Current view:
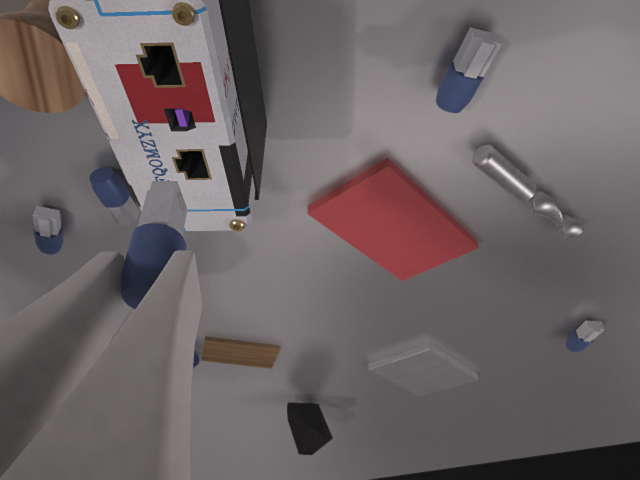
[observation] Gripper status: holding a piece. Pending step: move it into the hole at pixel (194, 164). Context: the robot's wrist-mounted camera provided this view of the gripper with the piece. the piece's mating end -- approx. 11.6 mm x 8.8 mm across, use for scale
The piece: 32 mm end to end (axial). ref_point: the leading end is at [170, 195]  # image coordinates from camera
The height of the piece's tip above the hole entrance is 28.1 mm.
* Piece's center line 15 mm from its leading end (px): [160, 239]
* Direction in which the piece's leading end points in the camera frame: [0.01, -0.81, 0.59]
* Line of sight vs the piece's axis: 50°
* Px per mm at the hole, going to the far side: 2.1
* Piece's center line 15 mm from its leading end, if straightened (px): [159, 239]
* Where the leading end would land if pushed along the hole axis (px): [187, 125]
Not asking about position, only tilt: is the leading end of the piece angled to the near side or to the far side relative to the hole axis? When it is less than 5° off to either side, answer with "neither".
neither
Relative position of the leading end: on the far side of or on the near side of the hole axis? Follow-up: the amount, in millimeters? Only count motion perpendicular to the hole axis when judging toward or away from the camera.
Near side, 15.8 mm
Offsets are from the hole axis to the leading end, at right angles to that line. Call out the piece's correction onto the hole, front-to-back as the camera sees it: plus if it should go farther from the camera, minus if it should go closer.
+15.8 mm
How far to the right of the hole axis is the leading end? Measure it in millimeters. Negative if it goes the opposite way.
-4.7
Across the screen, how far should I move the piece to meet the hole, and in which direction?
4.7 mm to the right
